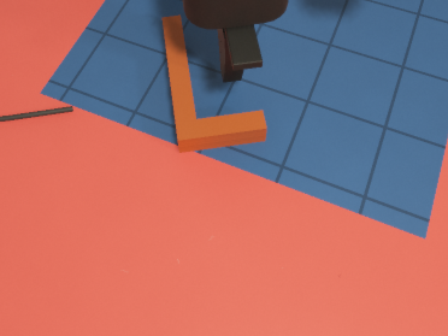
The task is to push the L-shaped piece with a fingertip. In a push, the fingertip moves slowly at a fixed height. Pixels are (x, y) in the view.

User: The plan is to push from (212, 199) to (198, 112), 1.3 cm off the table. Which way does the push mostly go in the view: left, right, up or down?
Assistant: up

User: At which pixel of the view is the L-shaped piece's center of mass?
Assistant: (194, 94)

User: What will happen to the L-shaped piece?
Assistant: It slides along with almost no turn.
